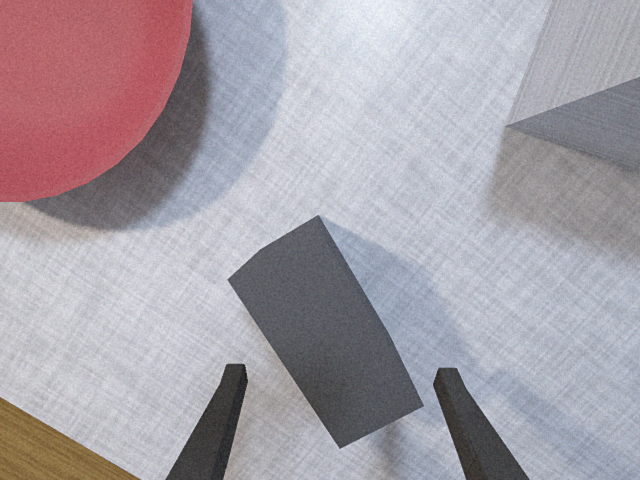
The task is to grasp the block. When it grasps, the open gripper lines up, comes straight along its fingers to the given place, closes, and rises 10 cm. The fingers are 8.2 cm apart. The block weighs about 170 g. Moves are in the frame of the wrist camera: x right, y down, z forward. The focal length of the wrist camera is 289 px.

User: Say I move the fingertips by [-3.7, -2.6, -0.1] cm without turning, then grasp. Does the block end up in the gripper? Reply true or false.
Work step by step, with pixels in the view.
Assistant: Open fingertips: [160, 313] and [350, 316]
Their height above the table: 4.4 cm
Way in: a finger hits the block at [371, 361].
Answer: false

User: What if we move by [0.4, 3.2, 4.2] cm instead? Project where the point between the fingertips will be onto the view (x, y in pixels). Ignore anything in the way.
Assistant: [342, 396]

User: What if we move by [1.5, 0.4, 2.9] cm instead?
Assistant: [365, 356]

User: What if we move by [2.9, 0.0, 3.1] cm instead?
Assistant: [389, 348]
